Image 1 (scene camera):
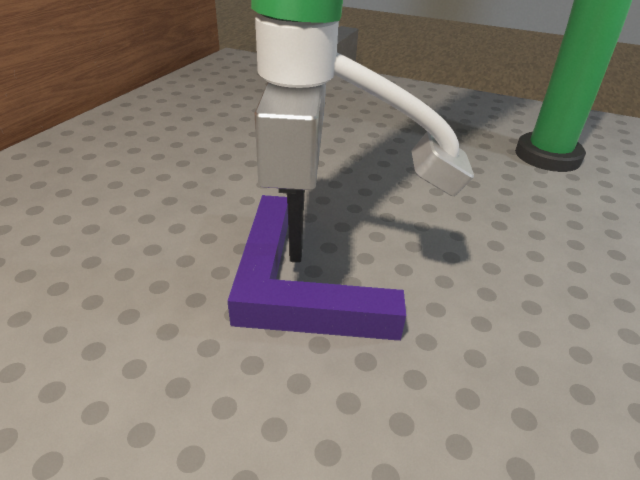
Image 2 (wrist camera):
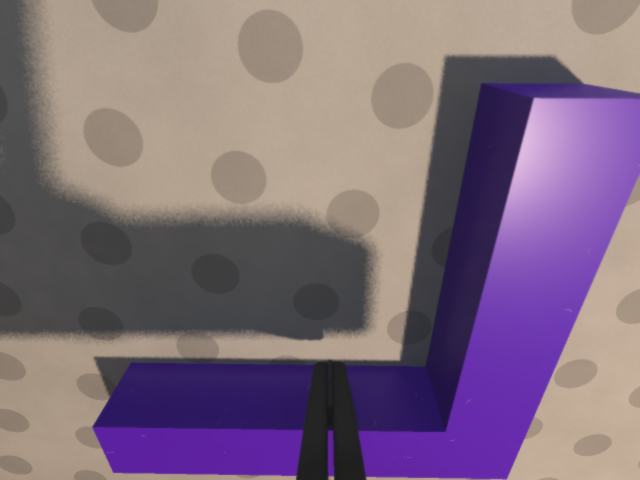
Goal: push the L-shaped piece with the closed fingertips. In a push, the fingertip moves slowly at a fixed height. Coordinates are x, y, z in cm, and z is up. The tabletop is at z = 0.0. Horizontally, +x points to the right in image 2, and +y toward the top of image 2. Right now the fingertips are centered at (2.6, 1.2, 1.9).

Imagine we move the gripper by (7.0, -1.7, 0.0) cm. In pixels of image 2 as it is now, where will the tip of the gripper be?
(508, 403)

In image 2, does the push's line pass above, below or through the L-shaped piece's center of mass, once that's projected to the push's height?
Through it

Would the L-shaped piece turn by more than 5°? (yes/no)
no

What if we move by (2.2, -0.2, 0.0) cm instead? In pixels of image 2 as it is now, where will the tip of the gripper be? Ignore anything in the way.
(387, 374)

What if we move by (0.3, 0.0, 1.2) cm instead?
(338, 397)
